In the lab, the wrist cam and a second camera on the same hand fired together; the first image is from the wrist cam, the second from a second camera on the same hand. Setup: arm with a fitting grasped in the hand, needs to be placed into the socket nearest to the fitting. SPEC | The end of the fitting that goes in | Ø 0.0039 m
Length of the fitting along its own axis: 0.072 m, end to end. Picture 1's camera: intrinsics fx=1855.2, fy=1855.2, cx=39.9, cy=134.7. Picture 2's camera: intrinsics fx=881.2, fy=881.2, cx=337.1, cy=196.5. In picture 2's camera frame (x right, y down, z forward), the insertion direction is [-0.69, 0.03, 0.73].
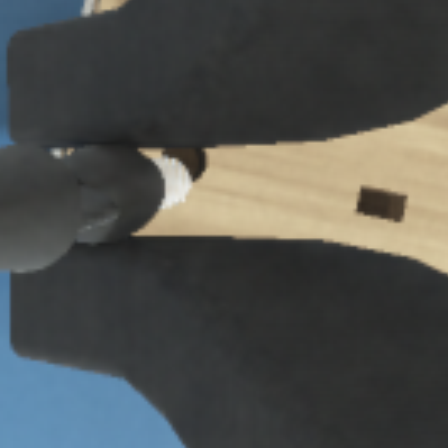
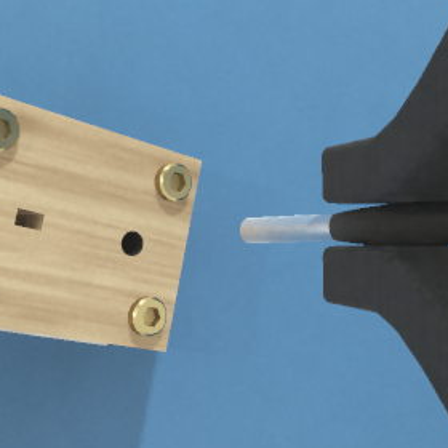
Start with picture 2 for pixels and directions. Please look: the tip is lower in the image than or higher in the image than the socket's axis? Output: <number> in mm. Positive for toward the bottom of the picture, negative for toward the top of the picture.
-2.2

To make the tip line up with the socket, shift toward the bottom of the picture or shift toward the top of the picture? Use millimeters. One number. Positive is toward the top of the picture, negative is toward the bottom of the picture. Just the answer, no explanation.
-2.2

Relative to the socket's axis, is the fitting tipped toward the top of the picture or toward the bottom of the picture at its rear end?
up

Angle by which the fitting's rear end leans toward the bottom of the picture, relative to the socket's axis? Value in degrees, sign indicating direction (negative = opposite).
-2

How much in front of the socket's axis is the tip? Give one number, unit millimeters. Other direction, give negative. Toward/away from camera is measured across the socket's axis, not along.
-4.1

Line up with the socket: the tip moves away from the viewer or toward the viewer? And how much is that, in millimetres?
4.1 mm toward

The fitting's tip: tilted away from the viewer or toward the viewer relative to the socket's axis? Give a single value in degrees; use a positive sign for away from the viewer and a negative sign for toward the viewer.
-12

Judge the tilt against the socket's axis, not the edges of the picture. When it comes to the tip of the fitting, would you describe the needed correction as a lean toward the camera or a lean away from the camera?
Away
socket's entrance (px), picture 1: (184, 160)
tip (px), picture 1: (165, 182)
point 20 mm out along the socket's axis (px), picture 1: (208, 156)
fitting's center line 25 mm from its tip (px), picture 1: (118, 190)
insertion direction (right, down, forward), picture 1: [-0.02, 0.03, 1.00]
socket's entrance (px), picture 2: (132, 243)
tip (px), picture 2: (248, 230)
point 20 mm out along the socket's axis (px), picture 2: (199, 244)
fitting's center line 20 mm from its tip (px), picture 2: (358, 226)
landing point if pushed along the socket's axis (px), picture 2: (153, 230)
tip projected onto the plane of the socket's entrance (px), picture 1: (139, 184)
